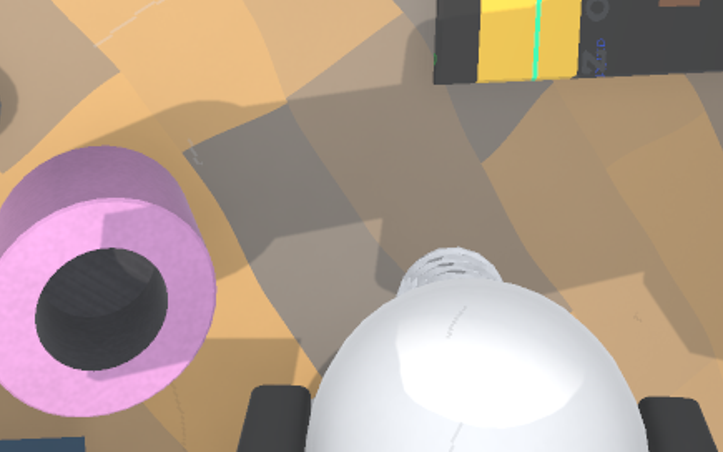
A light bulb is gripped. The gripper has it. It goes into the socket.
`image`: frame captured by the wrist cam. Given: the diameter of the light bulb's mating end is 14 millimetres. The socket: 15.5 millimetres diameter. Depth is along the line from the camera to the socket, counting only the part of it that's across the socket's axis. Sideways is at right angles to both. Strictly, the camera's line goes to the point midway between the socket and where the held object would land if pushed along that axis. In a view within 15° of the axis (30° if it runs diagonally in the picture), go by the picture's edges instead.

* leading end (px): [452, 299]
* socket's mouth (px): [103, 309]
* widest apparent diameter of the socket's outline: 138 px
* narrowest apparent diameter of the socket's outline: 116 px
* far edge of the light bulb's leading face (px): [473, 347]
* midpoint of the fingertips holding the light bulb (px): [472, 414]
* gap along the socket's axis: 13 mm
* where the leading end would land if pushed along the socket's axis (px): [411, 256]
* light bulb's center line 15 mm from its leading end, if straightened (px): [510, 361]
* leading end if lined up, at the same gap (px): [110, 365]
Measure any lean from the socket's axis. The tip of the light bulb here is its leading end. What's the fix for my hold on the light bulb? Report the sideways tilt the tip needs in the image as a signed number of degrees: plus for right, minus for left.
-18°
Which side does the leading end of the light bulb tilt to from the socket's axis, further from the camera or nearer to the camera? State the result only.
further
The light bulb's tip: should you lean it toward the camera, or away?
toward
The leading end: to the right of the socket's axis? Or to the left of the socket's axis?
right
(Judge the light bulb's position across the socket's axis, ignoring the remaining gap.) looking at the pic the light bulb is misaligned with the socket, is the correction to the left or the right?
to the left
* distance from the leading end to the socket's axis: 41 mm
